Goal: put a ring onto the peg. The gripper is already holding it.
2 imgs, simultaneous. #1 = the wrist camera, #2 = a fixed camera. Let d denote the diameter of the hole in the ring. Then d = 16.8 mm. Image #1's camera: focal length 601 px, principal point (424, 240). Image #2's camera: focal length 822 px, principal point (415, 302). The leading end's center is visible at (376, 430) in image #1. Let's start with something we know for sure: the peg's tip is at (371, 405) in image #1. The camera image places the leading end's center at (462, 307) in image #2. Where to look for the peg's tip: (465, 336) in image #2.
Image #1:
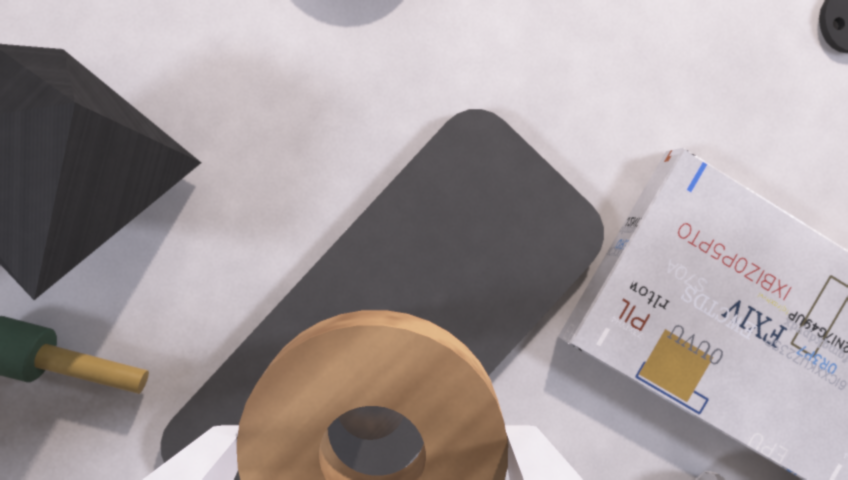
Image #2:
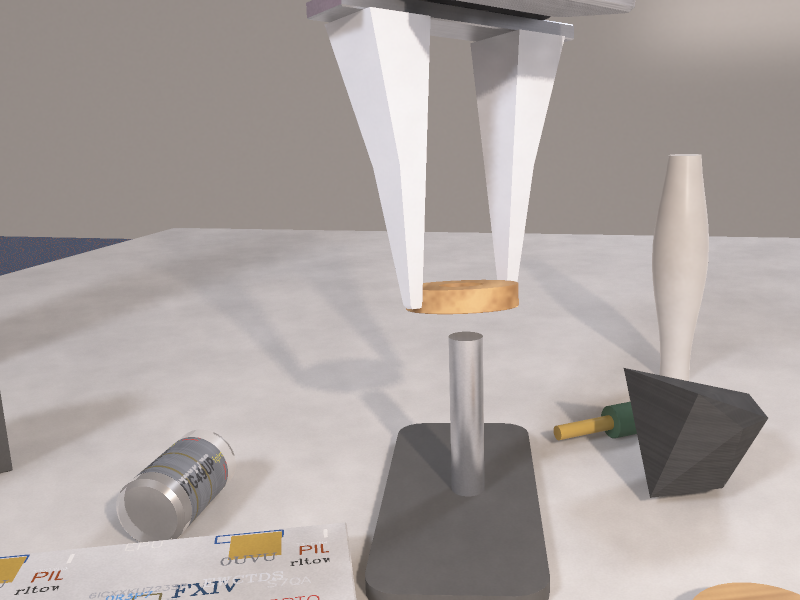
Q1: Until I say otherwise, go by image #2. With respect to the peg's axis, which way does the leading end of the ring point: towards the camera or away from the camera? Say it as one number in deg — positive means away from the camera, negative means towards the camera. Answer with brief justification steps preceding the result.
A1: If it were straight, the ring would be seen about 76° from end-on
It's seen about 84° from end-on
Its tail end leans 84 - 76 = 8° away from the camera, so its leading end points towards the camera
Answer: -8

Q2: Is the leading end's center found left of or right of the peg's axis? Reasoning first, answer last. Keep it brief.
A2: Leading end at (462, 307), peg at (465, 336)
Gap along the axis ≈ 11.5 mm
Pushed straight on, it lands at (462, 336)
Its miss has a component of 3.1 px left
Scale that way ≈ 2.62 px/mm
Offset = 3.1 / 2.62 = 1.2 mm
Answer: Left

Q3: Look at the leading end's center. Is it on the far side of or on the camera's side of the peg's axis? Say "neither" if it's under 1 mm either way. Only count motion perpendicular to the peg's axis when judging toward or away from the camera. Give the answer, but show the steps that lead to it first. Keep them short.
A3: Image #2: leading end at (462, 307), peg at (465, 336)
Image #1: leading end at (376, 430), peg at (371, 405)
Let g be the gap along the axis, d the offset away from image #2's camera, and s the offset to the right in image #2
s ≈ -1.2 mm
In image #2 it looks 11.0 mm out along the axis: 0.96 g + 0.28 d = 11.0
In image #1 it looks 4.0 mm out along the axis: 0.31 g + 0.74 d - 0.6 s = 4.0
Solving: g = 11.6 mm, d = -0.4 mm
Answer: neither

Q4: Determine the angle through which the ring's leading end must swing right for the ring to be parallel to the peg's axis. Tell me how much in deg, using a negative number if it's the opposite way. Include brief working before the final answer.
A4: Leading end at (462, 307)
10 mm back along its center line: (461, 281)
If it were straight, that would be at (461, 281)
The difference has a component of 0.6 px left
At about 2.66 px/mm, that's 0.6 / 2.66 = 0.2 mm
Its tail end leans asin(0.2 / 10) = 1° that way, so its leading end points right
Answer: -1
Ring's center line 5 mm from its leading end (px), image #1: (374, 444)
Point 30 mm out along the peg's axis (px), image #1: (368, 474)
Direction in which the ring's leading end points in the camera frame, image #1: [0.00, -0.16, 0.99]
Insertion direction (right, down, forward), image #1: [-0.07, -0.04, 1.00]
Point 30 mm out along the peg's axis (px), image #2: (464, 259)
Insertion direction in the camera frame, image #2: [0.03, 0.97, 0.24]
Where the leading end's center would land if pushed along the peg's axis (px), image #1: (377, 408)
